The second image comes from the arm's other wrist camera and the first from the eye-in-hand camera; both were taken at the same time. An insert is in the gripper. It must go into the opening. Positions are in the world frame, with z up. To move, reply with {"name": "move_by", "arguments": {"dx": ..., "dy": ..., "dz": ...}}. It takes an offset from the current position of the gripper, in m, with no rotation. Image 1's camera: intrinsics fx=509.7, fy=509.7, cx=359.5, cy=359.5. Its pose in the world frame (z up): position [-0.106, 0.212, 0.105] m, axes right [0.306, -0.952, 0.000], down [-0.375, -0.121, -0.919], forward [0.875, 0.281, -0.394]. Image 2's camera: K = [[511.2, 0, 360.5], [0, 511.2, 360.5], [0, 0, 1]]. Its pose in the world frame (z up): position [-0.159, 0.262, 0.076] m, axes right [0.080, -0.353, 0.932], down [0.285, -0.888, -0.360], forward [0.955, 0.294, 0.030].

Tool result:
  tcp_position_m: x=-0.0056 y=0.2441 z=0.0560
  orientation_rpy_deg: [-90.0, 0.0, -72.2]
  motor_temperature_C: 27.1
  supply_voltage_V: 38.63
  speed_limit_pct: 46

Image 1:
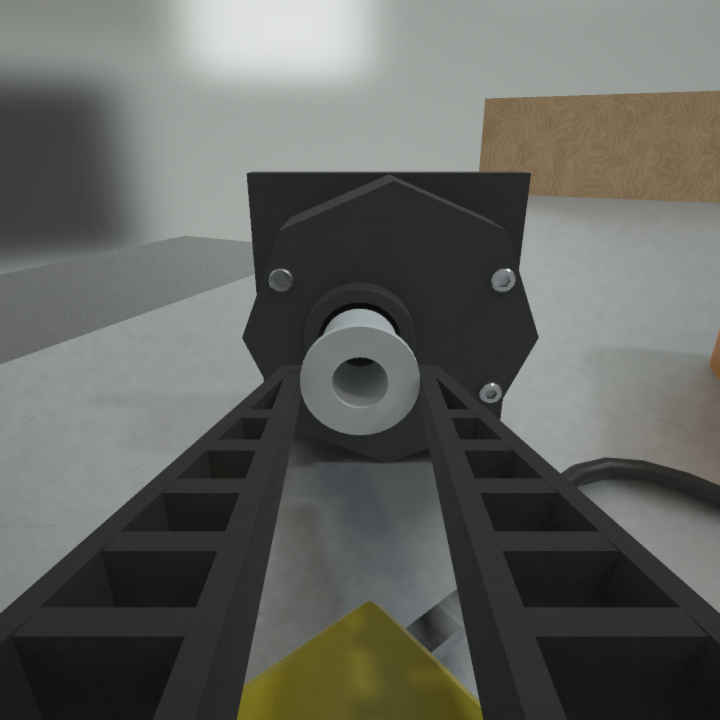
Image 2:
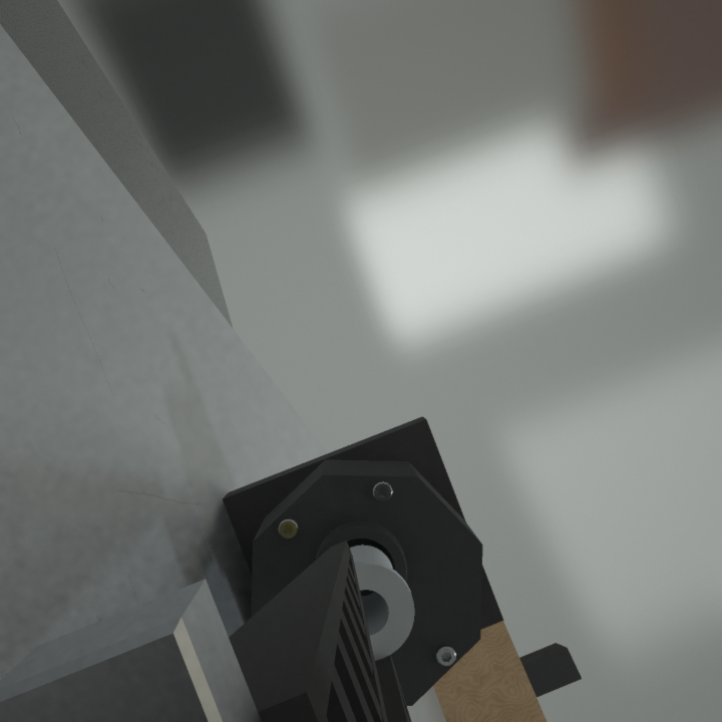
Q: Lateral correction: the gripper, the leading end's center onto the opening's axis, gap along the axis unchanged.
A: {"name": "move_by", "arguments": {"dx": 0.0000, "dy": 0.0000, "dz": -0.0005}}
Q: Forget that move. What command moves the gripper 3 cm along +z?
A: {"name": "move_by", "arguments": {"dx": 0.0000, "dy": 0.0000, "dz": 0.0300}}
